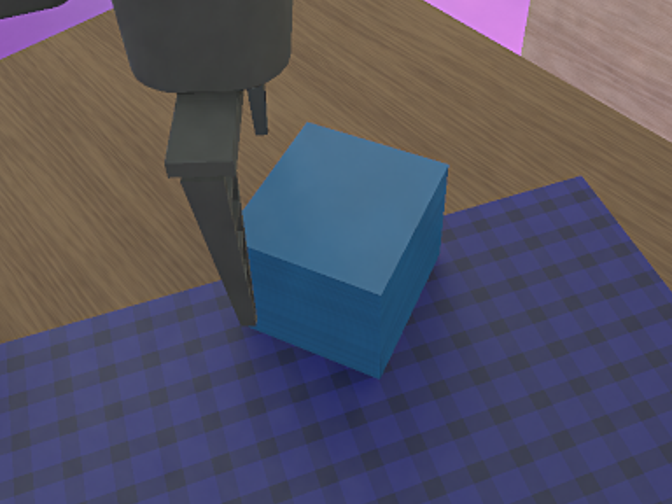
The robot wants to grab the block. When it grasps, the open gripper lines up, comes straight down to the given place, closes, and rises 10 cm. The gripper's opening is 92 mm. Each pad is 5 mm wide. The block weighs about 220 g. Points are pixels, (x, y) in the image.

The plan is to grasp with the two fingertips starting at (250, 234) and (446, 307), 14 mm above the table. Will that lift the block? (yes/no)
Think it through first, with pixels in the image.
Way in: clear.
The fingers overlap it by 44 mm from their tips.
Width at the pads: 62 mm
Once gripped, the pads press on it head-on.
Weight: about 220 g
Center of mass: (342, 246), 1 mm horizontally from the middle of where it's gripped
The pads can hold that.
Answer: yes
